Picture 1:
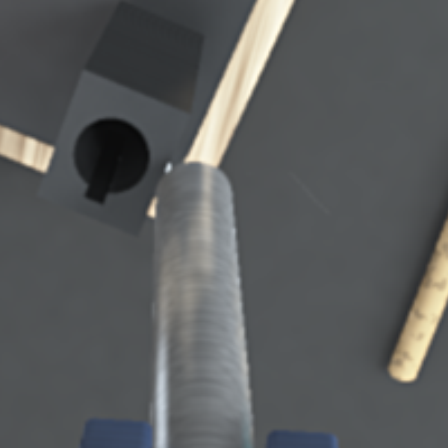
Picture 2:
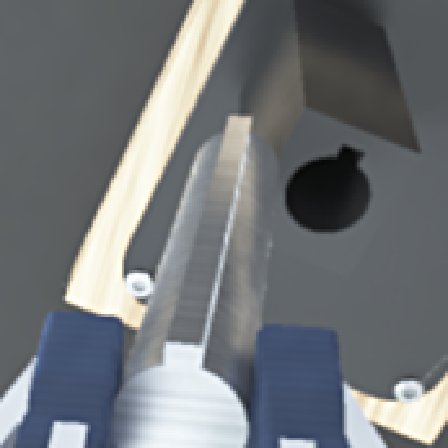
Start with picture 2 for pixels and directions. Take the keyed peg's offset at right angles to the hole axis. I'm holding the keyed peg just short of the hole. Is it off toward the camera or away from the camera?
It's off toward the camera.
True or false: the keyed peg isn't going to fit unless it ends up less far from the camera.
False
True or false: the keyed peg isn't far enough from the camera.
True
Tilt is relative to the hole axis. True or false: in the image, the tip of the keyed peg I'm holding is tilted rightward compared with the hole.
True
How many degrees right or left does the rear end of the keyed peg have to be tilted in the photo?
3° right.
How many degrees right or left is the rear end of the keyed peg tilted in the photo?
3° left.
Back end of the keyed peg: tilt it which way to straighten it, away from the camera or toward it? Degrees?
Away from the camera, 8°
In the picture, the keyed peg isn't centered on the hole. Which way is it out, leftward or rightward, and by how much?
Leftward, 12.7 mm
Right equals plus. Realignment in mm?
12.7 mm
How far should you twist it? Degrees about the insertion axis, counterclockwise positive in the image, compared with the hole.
-21
